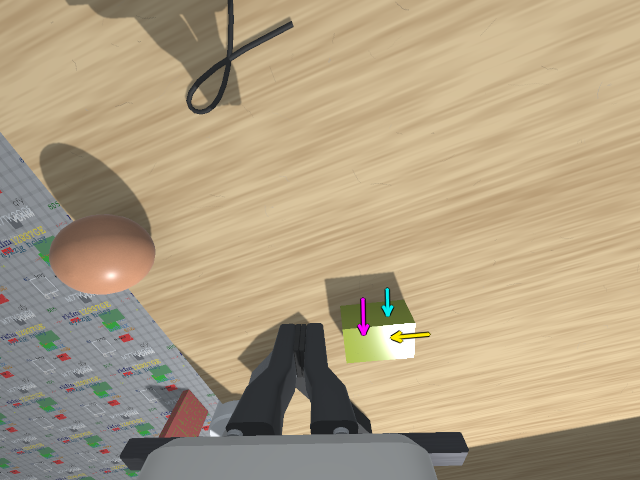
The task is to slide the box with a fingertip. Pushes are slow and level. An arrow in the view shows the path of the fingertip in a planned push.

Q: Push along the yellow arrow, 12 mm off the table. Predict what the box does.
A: It slides, and turns clockwise by about 20° (seen from above).
